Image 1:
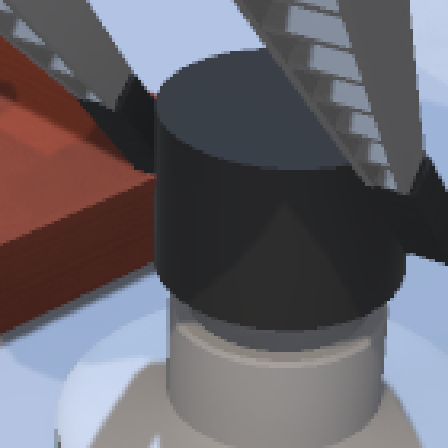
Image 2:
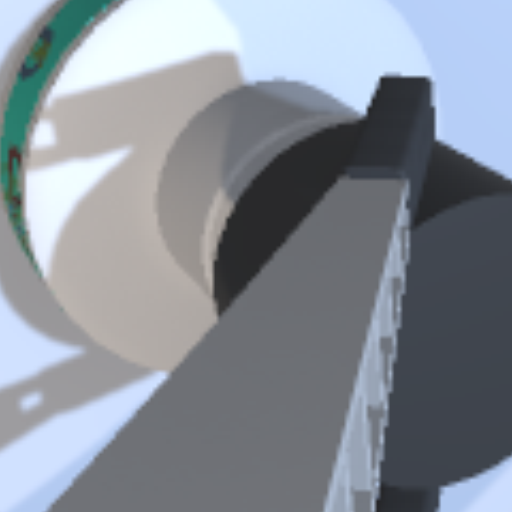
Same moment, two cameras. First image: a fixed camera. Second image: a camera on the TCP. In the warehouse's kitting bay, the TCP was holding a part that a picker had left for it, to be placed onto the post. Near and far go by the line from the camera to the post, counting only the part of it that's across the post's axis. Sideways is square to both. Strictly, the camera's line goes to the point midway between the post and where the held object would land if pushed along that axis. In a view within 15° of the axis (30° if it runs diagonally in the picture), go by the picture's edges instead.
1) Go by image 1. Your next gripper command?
It's lined up and straight, so slide it straight on.
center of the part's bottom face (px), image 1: [280, 260]
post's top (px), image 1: [278, 300]
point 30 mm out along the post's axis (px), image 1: [286, 146]
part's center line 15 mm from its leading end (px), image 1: [283, 183]
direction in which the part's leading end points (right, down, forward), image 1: [-0.04, 0.88, 0.48]
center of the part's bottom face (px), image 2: [349, 256]
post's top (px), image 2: [322, 233]
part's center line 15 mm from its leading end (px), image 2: [408, 300]
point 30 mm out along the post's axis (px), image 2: [440, 321]
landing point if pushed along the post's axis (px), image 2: [320, 234]
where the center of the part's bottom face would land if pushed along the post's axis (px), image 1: [277, 301]
